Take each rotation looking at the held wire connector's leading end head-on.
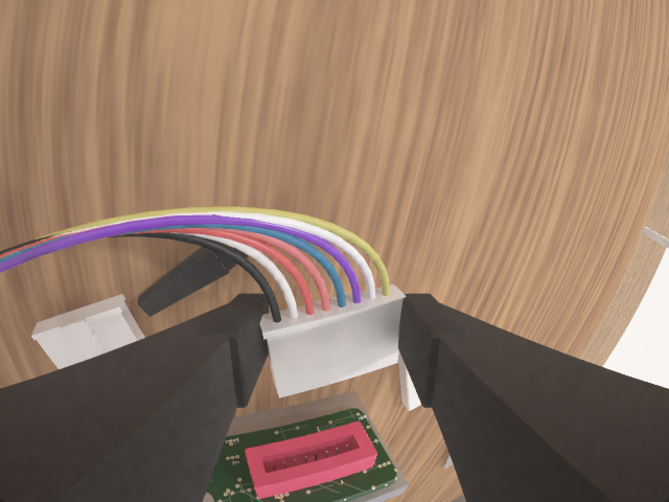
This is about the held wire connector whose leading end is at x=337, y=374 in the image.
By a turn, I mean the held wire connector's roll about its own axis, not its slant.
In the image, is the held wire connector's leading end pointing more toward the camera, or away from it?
away
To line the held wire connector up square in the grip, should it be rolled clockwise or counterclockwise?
counterclockwise
